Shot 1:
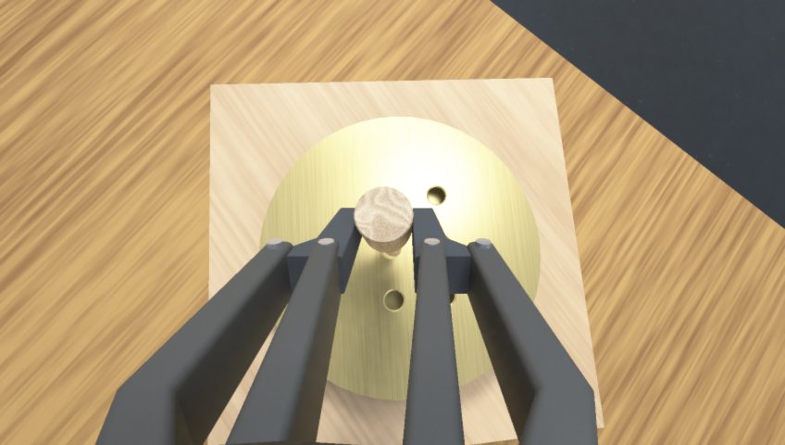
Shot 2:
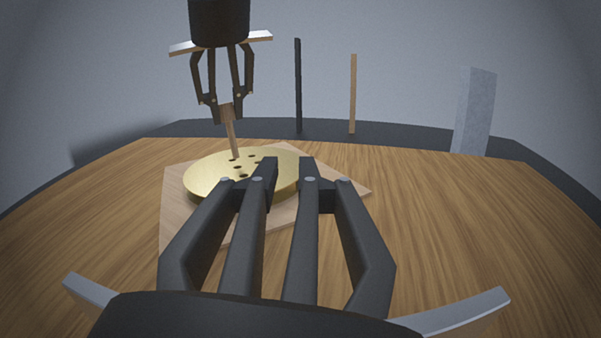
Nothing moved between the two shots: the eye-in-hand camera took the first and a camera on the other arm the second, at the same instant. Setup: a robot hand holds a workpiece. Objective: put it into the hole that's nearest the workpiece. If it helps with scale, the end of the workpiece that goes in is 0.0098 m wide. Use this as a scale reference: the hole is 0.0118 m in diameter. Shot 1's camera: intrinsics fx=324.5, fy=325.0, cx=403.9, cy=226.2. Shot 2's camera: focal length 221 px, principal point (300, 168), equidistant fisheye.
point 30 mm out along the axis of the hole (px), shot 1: (393, 243)
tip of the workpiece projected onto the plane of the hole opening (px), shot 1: (390, 249)
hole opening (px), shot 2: (237, 167)
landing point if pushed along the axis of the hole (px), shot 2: (237, 167)
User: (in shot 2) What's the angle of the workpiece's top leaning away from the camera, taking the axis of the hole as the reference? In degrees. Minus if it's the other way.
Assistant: 4
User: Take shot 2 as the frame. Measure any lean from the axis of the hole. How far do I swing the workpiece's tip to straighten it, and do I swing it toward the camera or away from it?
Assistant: 4°, away from the camera
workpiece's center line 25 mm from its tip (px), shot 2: (232, 140)
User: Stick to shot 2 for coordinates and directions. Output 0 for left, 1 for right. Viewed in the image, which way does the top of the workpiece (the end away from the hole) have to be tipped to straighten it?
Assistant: 1
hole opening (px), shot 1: (390, 248)
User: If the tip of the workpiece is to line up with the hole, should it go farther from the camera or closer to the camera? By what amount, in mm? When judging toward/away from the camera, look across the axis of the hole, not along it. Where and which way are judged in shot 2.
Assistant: 1.0 mm farther
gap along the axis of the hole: 14.6 mm
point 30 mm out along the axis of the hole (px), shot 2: (234, 147)
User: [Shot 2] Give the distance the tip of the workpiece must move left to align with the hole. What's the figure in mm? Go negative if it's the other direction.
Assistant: 0.2
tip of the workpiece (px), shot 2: (236, 157)
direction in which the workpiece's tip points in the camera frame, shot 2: [0.13, 0.92, 0.38]
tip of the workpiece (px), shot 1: (391, 247)
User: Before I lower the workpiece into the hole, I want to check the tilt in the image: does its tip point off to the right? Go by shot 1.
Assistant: Yes
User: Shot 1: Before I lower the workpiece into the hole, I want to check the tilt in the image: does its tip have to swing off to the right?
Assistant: No
